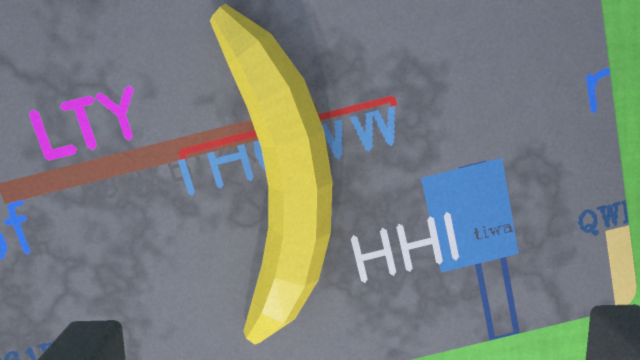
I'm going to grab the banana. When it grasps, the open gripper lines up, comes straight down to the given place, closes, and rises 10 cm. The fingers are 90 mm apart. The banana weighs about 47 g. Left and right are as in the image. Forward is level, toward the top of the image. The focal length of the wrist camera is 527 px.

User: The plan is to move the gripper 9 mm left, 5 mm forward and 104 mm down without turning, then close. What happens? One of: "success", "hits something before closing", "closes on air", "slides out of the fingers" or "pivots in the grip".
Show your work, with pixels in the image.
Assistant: Open fingertips: (189, 197) and (423, 192)
Their height above the table: 25 mm
Way in: clear.
Between the pads: nothing. They close 2 mm short of it.
Answer: closes on air

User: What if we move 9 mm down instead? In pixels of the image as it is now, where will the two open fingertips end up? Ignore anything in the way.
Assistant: (139, 332) and (564, 319)
